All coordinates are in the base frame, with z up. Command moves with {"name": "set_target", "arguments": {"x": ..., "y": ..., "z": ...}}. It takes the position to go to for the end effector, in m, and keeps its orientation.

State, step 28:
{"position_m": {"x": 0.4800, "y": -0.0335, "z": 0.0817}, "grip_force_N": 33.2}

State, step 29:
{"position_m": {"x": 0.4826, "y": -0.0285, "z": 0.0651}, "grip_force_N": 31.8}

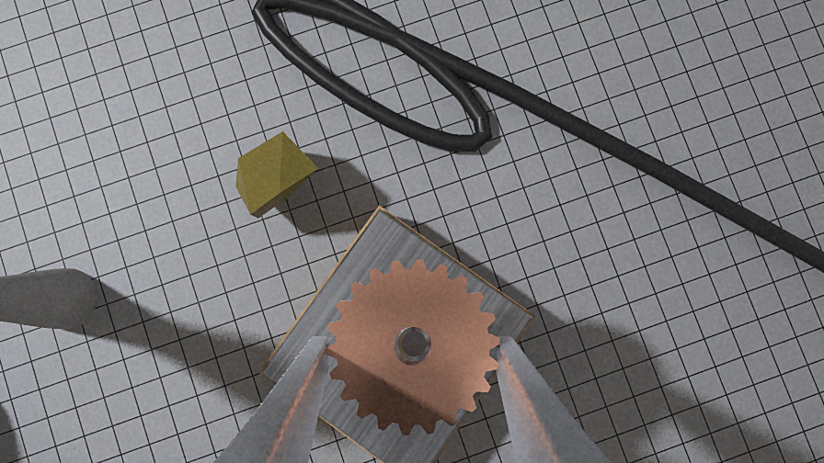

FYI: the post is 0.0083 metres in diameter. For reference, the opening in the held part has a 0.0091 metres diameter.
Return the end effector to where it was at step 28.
{"name": "set_target", "arguments": {"x": 0.4800, "y": -0.0335, "z": 0.0817}}

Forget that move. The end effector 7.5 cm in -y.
{"name": "set_target", "arguments": {"x": 0.4826, "y": -0.1035, "z": 0.0651}}

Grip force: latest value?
31.8 N
